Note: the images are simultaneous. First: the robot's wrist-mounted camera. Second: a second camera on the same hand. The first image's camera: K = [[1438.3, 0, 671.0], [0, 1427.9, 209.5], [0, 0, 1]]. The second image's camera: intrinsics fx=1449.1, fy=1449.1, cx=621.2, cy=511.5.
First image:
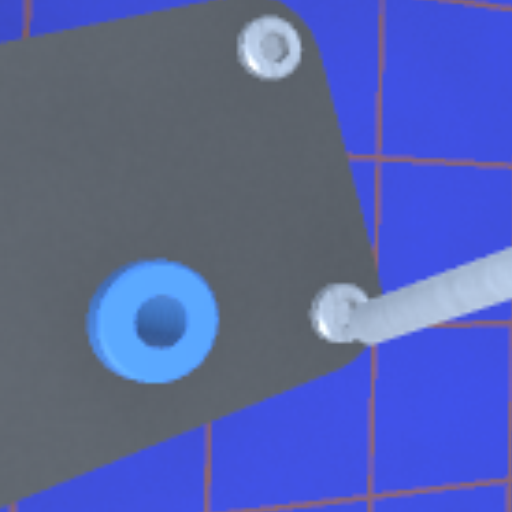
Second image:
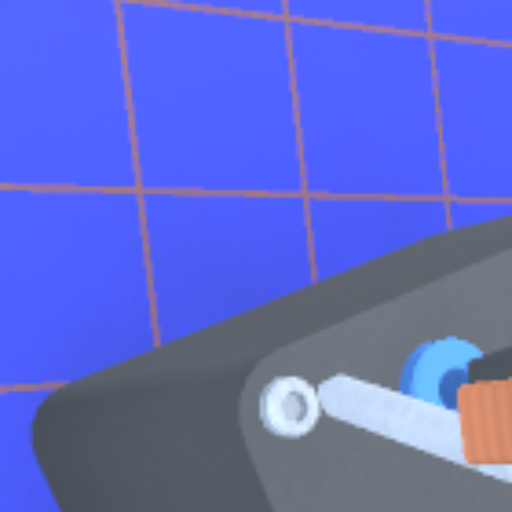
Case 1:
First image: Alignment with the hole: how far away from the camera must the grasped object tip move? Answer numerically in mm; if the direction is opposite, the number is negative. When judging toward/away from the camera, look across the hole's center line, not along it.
-18
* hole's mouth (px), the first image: [161, 321]
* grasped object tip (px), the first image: [355, 327]
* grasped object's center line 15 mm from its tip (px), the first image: [443, 297]
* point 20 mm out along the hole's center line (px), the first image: [266, 336]
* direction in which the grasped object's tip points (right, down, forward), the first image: [-0.67, 0.24, 0.70]
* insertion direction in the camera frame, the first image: [-0.67, 0.00, 0.74]
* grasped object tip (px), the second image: [326, 391]
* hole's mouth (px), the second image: [457, 390]
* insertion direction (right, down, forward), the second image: [-0.67, 0.00, 0.74]
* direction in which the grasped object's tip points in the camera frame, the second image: [-0.66, -0.24, 0.71]
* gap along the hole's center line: 3 mm
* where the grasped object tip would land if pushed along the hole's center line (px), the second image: [309, 393]
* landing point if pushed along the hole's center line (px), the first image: [339, 325]
